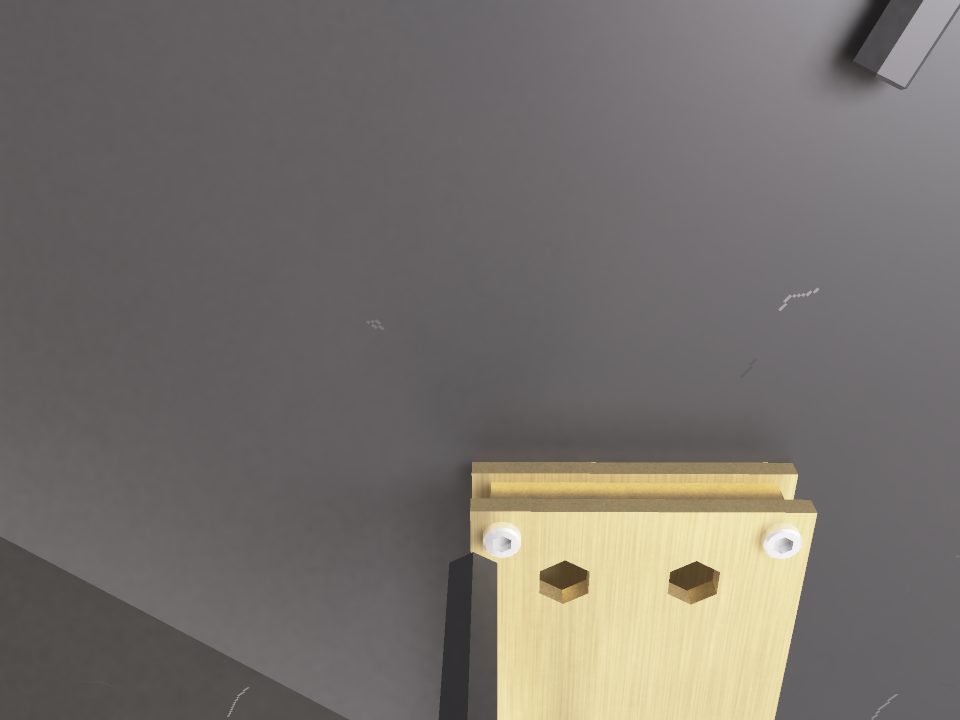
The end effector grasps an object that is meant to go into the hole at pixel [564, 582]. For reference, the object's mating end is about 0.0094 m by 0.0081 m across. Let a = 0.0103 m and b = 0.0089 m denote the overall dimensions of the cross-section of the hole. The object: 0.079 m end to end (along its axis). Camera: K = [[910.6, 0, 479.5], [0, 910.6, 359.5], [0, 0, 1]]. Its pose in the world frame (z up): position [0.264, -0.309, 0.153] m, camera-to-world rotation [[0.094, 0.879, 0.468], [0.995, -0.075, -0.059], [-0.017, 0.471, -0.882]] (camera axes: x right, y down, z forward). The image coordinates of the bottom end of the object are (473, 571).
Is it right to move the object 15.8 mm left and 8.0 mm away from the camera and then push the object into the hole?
No. That move goes the wrong way. Shift the object 15.8 mm right and 8.0 mm away from the camera. Then slide it straight in.

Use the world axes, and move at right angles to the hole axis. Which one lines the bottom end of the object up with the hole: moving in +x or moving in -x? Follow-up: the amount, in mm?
8.7 mm +x

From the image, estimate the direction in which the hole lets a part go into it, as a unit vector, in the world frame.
[0.00, 0.00, -1.00]

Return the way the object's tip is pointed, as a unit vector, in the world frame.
[0.00, 0.00, -1.00]

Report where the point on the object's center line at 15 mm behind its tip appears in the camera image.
(471, 636)

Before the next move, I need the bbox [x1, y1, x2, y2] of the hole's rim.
[539, 561, 589, 602]

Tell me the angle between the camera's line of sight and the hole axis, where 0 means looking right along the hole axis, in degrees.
42

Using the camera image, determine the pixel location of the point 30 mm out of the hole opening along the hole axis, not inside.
(577, 718)

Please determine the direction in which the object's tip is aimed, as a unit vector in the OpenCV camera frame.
[0.02, -0.47, 0.88]

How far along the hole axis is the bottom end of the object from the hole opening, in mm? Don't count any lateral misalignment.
5.6 mm

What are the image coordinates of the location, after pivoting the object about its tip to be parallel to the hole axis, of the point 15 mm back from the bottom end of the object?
(471, 636)

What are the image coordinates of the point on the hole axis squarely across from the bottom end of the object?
(566, 604)

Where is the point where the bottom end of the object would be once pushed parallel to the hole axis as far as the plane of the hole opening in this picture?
(474, 549)
